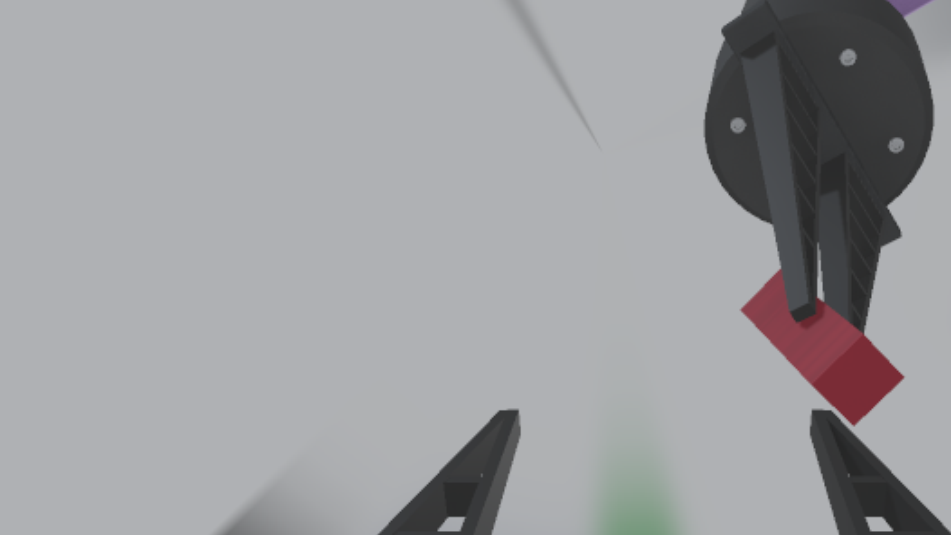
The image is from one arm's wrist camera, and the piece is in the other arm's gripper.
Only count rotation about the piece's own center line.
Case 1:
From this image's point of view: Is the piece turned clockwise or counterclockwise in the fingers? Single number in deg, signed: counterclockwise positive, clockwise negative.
+8
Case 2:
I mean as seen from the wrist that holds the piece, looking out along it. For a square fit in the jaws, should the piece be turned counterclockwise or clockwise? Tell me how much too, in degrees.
8° counterclockwise
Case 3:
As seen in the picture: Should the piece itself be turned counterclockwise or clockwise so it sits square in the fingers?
Clockwise
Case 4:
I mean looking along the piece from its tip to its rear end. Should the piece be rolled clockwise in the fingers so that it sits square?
Yes
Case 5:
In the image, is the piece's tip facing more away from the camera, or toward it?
Toward
